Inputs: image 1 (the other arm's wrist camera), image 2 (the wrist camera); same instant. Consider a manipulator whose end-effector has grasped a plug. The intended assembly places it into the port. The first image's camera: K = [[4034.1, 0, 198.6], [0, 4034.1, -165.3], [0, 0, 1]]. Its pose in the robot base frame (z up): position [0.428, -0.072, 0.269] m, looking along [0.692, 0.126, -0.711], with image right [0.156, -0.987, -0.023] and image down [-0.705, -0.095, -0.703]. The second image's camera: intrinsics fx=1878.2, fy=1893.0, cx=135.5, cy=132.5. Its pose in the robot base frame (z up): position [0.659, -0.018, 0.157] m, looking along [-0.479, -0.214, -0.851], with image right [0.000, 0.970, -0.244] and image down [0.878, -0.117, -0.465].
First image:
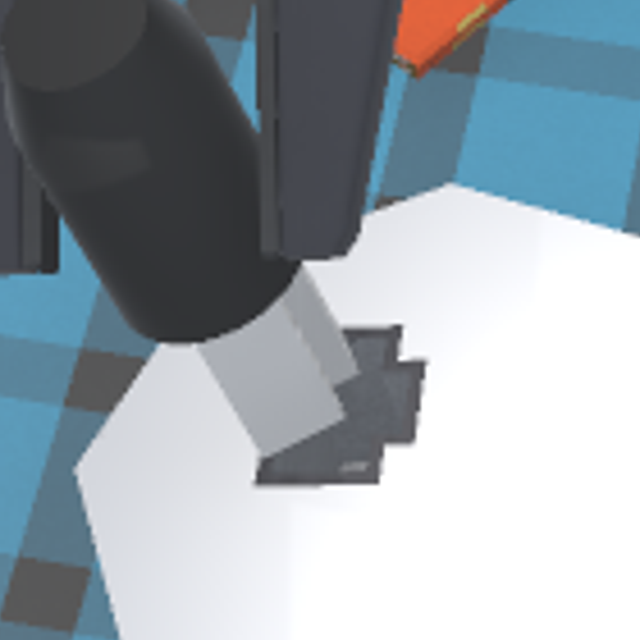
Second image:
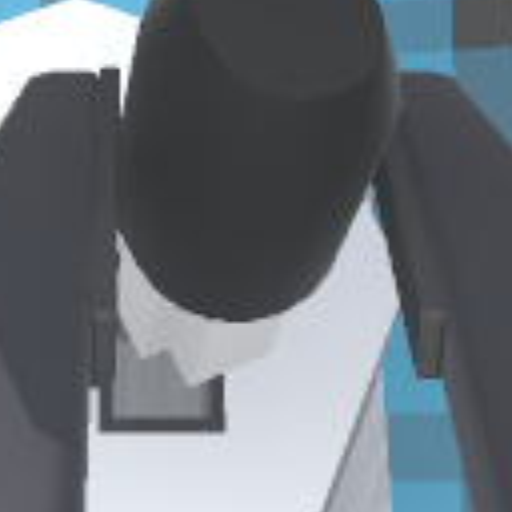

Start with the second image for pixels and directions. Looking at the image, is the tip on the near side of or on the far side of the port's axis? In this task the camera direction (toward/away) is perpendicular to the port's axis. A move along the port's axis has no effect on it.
far side
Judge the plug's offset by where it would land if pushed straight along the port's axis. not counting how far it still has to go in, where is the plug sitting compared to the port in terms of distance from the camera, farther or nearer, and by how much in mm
farther, 1.3 mm
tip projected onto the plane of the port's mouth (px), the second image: (191, 325)
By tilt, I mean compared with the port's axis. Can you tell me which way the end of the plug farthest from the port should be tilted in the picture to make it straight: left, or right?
Left
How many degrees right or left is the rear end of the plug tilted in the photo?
6° right.
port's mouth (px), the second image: (160, 340)
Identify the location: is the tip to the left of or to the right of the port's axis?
right
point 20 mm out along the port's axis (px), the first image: (260, 231)
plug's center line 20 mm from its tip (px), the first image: (182, 212)
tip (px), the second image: (192, 303)
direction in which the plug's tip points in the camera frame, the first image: [0.36, 0.69, 0.63]
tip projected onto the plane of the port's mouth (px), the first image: (296, 419)
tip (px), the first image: (282, 385)
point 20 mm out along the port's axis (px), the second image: (164, 223)
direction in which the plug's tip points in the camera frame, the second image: [-0.11, 0.48, 0.87]
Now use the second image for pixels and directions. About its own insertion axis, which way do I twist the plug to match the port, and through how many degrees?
Clockwise, through 26 degrees.
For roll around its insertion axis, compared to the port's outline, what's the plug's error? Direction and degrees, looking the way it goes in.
Counterclockwise 26°
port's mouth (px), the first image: (329, 405)
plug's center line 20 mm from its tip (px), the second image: (233, 177)
